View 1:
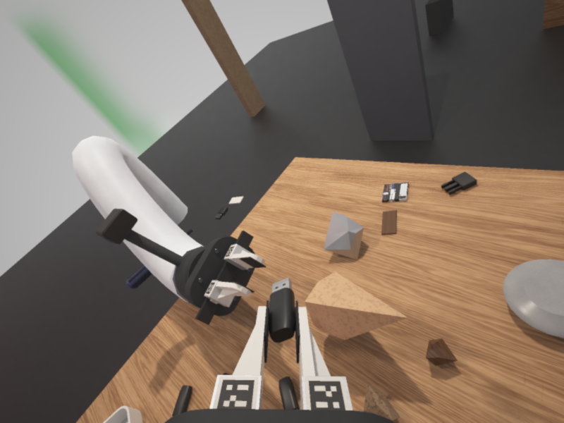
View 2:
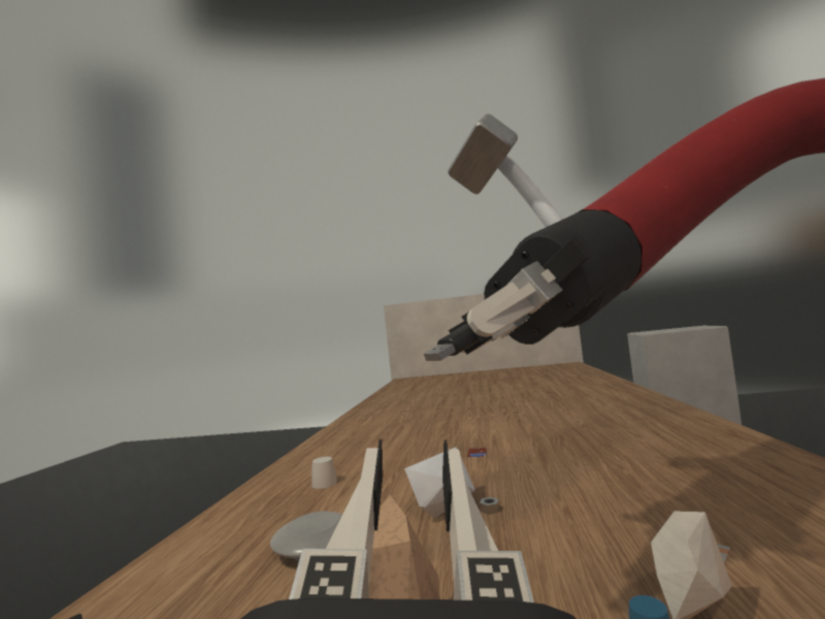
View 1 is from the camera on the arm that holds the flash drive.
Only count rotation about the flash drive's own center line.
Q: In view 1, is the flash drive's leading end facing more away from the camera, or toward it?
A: Away
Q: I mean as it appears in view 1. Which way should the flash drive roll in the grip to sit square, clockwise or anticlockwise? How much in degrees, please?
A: Clockwise, 27.8 degrees
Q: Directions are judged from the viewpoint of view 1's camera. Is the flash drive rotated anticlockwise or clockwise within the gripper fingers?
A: Anticlockwise
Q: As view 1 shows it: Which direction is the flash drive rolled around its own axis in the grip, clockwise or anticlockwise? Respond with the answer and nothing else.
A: Anticlockwise
